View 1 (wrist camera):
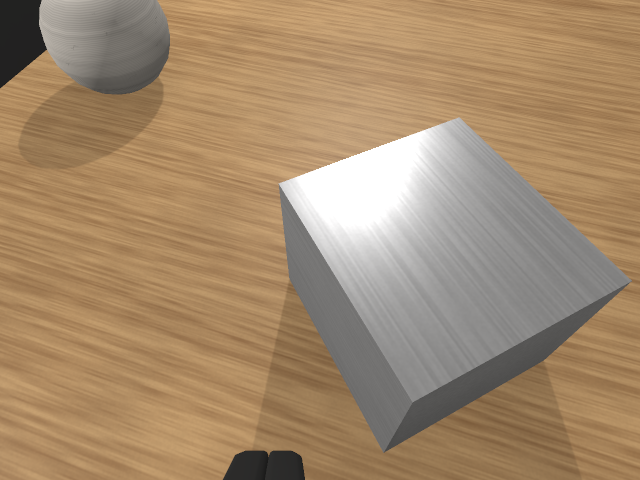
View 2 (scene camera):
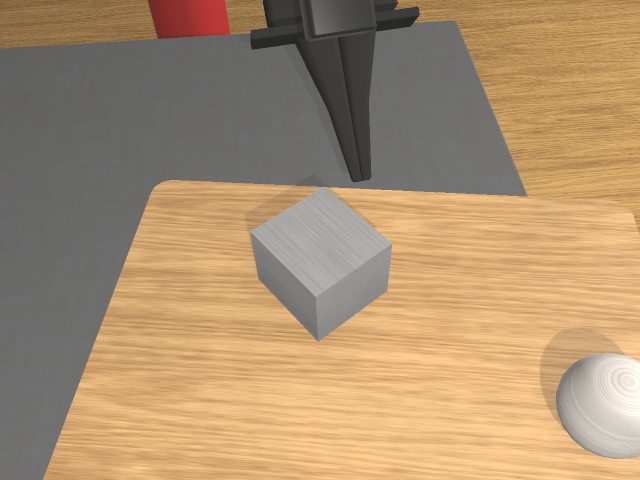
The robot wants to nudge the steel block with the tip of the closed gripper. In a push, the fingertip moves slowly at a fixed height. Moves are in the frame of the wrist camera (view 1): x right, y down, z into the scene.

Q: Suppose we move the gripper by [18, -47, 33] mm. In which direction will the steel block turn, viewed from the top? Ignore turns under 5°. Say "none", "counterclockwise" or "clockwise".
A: clockwise
